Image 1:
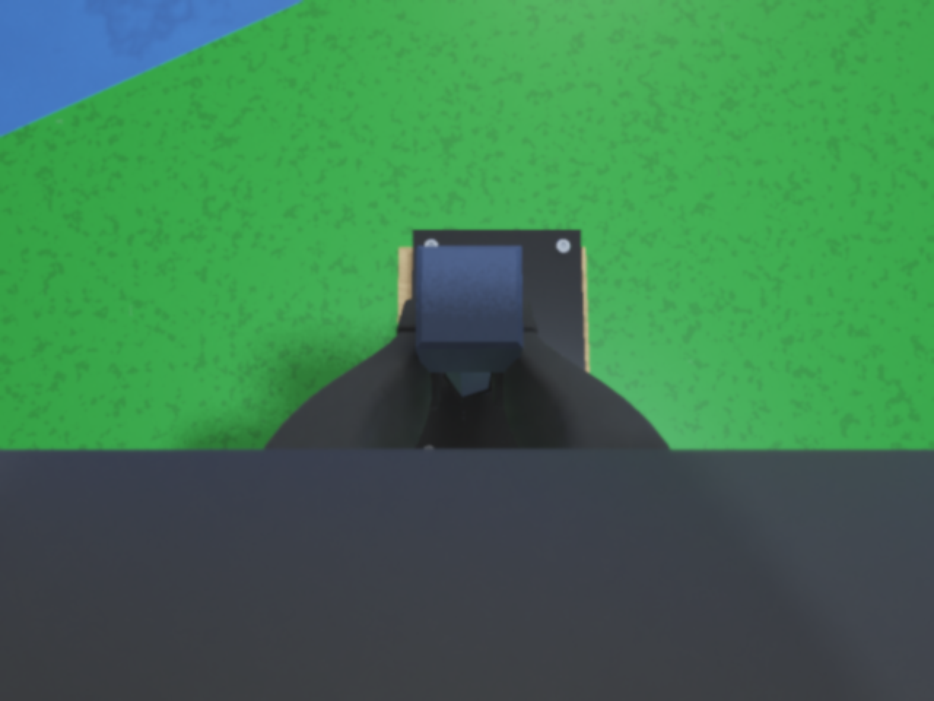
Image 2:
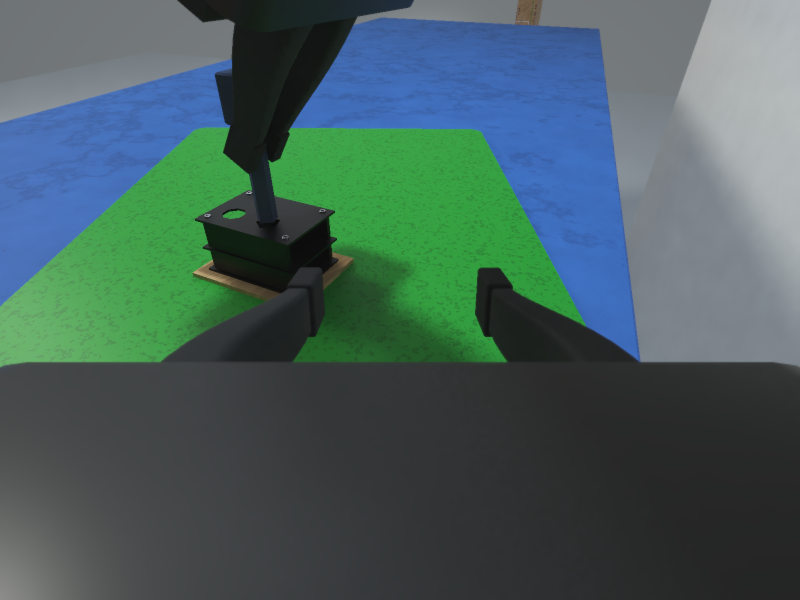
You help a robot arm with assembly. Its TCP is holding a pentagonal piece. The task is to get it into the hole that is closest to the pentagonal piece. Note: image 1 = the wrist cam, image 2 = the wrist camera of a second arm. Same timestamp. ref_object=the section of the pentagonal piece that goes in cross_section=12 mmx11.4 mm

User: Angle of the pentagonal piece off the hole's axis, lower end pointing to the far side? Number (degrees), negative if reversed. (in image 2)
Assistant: 0
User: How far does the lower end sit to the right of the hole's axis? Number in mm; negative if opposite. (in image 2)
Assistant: 0
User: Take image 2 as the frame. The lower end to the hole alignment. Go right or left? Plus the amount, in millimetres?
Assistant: 0 mm
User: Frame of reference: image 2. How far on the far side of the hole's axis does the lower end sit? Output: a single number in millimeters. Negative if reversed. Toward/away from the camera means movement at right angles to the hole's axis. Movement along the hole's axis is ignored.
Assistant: 0
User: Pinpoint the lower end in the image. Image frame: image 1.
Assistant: (469, 375)
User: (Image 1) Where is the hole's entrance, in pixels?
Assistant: (469, 376)
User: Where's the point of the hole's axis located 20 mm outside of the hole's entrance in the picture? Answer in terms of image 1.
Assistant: (469, 363)
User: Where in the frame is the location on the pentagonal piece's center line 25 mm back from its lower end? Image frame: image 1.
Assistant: (469, 358)
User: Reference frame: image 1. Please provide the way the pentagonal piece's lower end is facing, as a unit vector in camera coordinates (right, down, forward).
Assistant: [0.00, 0.20, 0.98]
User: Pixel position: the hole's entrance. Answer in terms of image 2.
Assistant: (268, 222)
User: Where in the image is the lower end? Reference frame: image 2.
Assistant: (267, 219)
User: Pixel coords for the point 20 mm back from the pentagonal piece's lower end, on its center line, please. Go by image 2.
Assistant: (261, 187)
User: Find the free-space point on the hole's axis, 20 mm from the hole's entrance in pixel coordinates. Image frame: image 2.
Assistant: (262, 191)
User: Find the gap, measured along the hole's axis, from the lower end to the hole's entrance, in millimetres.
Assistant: 2
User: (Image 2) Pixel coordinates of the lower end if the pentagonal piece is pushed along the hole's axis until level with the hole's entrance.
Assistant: (268, 222)
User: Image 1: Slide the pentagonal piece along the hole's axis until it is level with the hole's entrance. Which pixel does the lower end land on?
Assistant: (469, 376)
